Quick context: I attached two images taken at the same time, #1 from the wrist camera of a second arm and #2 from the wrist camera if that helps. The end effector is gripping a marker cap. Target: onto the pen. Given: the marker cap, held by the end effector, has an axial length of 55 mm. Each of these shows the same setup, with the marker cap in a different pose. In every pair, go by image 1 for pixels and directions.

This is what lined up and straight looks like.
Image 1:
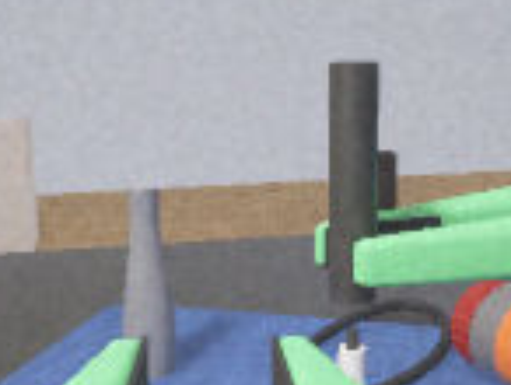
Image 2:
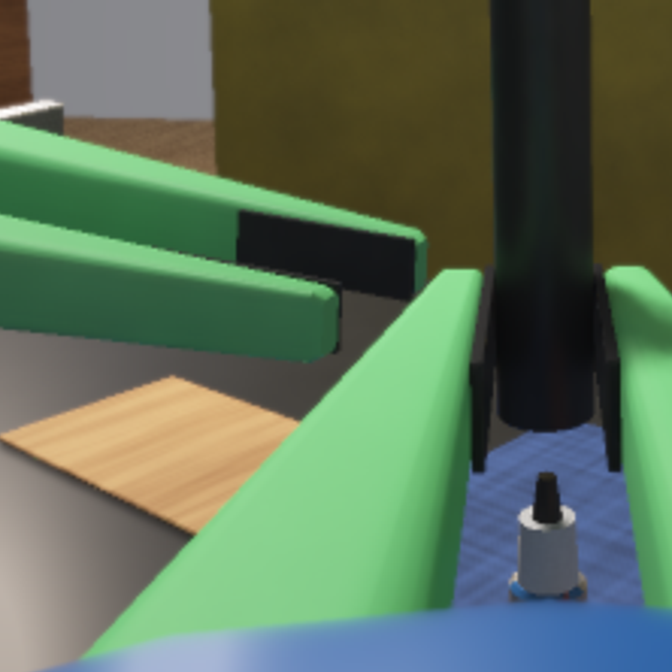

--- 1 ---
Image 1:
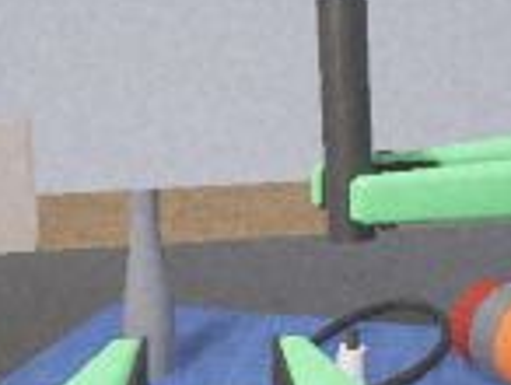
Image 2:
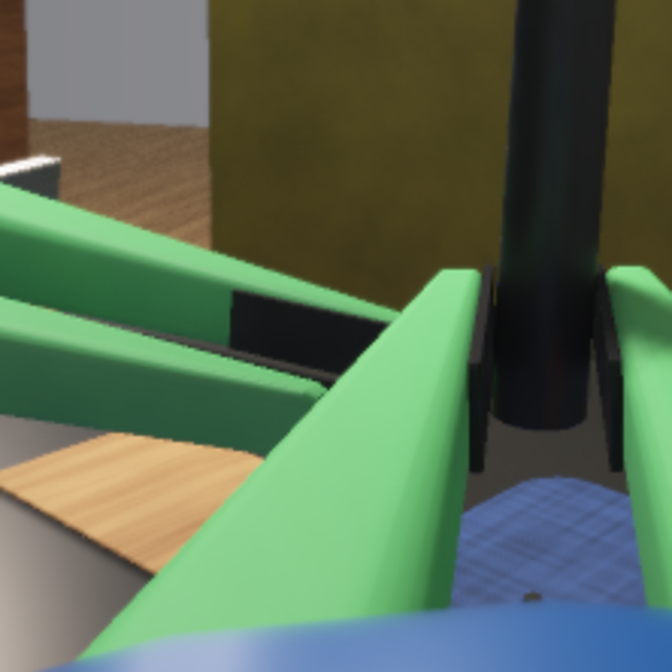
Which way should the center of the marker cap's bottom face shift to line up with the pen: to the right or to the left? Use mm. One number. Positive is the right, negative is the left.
0
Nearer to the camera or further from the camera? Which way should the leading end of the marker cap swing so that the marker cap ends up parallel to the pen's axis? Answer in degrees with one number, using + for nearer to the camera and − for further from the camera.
-2
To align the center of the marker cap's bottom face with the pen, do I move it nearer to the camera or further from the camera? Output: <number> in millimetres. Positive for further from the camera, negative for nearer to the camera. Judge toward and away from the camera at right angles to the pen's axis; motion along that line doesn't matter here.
0
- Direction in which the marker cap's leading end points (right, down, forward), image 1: [0.07, 0.99, 0.14]
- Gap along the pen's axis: 22 mm

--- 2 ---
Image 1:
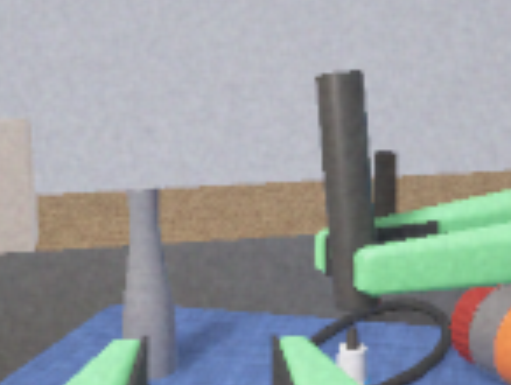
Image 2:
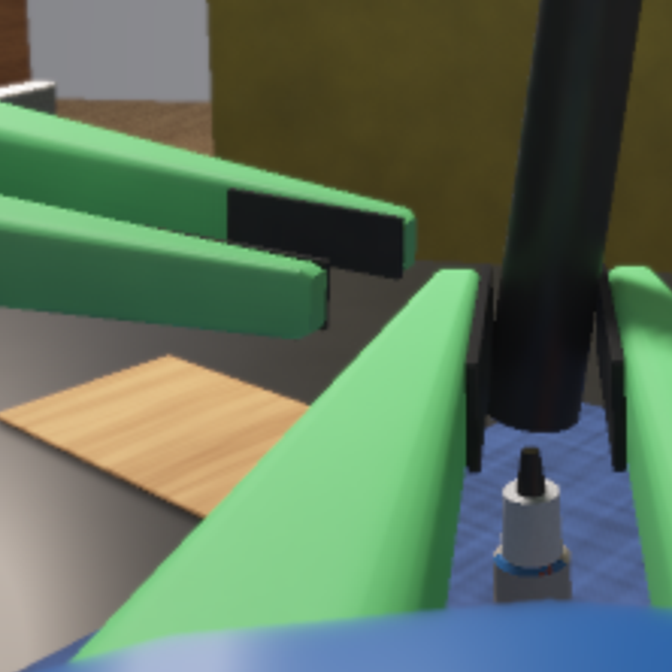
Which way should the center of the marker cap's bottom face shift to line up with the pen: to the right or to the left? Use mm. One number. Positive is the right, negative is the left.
-1
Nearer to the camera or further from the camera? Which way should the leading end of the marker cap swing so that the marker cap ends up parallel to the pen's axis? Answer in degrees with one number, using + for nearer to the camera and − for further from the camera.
-8
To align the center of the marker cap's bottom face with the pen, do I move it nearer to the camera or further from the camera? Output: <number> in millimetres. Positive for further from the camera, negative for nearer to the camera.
-1
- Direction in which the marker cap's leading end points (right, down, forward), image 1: [0.08, 1.00, 0.04]
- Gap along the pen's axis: 5 mm

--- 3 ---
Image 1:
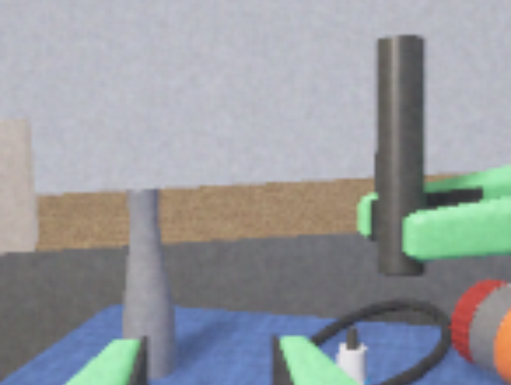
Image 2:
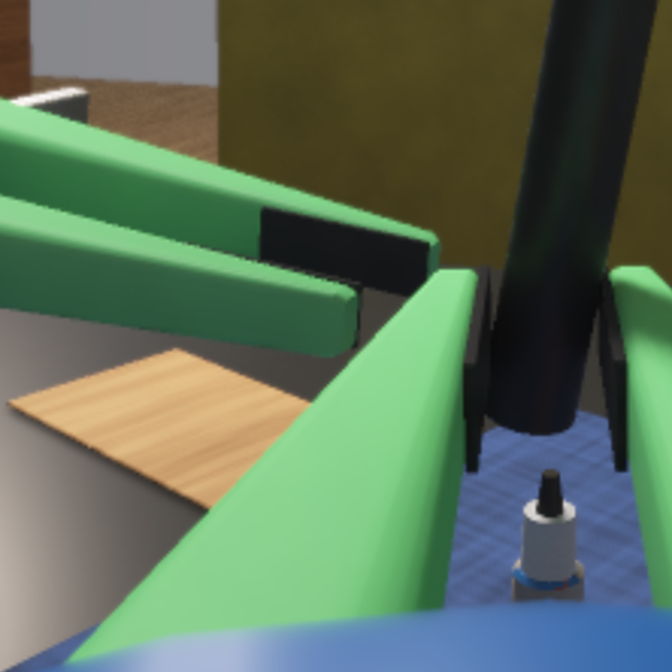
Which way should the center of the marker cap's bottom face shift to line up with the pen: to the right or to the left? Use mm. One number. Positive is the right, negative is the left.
-11
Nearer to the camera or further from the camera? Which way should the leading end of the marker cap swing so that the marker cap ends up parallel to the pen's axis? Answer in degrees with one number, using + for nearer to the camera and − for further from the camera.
-10
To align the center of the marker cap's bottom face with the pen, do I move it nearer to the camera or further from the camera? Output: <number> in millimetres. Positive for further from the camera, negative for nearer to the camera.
-3
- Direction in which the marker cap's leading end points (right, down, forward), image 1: [0.01, 1.00, 0.01]
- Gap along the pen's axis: 13 mm
